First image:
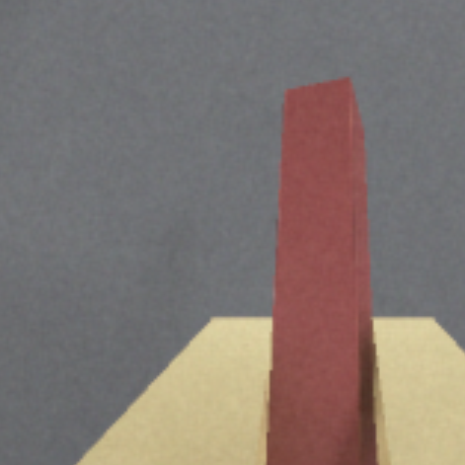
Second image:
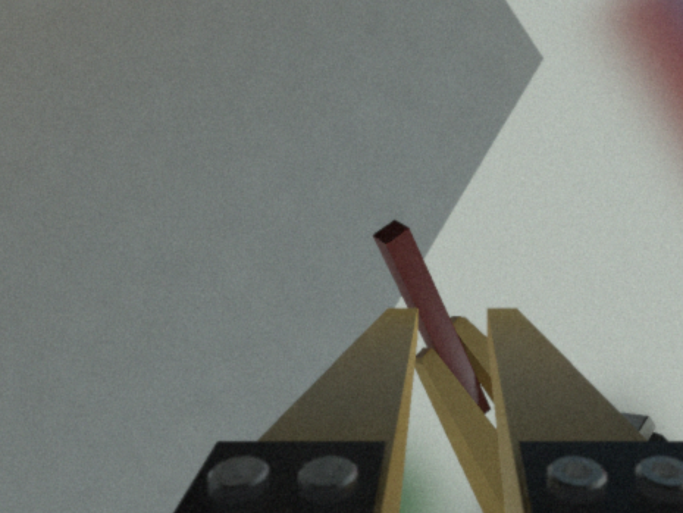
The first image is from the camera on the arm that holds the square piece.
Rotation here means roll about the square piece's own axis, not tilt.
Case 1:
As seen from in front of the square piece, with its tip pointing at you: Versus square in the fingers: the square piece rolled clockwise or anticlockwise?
Clockwise
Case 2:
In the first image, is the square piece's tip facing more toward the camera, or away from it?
Away
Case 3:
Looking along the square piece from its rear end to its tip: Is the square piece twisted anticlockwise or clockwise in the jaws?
Anticlockwise
